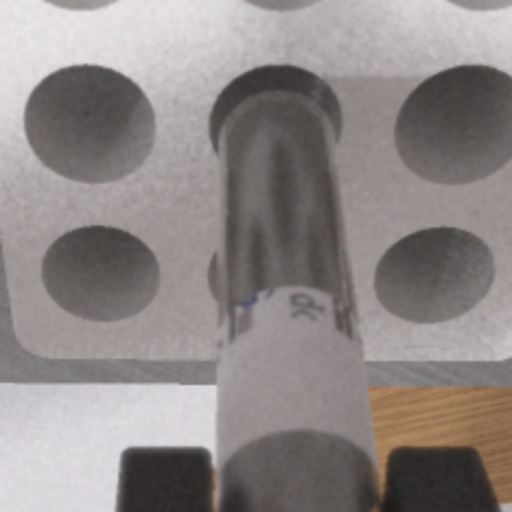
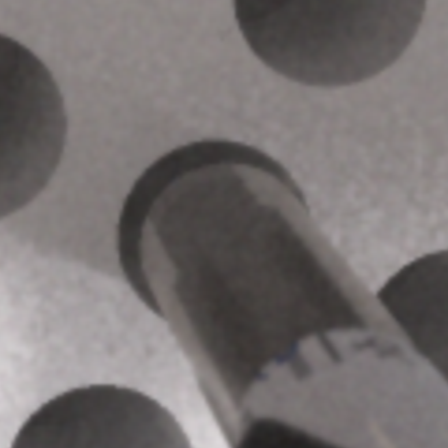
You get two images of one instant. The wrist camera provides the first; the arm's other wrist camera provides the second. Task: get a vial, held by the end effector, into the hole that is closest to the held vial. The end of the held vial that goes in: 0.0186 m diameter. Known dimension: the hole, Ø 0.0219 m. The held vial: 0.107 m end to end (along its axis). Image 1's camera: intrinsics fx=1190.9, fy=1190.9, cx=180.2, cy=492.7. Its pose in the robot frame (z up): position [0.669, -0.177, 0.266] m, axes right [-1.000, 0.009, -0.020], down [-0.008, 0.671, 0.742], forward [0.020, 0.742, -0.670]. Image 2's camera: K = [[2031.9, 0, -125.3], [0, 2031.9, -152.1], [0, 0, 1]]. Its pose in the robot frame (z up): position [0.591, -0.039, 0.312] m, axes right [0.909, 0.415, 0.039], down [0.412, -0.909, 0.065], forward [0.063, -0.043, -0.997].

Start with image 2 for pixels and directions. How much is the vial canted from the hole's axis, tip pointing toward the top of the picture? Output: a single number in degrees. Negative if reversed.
2.7
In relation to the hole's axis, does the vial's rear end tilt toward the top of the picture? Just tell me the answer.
No
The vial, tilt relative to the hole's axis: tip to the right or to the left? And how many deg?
Right, 0.8°
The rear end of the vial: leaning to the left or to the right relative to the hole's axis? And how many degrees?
Left, 0.8°
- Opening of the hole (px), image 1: (275, 126)
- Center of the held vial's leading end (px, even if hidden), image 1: (276, 141)
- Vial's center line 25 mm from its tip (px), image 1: (281, 226)
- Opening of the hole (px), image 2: (214, 236)
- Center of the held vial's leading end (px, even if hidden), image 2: (223, 243)
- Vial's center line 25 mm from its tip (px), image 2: (273, 321)
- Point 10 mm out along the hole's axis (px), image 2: (234, 260)
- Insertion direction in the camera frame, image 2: [-0.04, -0.07, 1.00]
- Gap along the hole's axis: 4.0 mm
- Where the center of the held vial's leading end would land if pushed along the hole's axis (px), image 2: (215, 234)
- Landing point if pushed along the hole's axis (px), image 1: (275, 128)
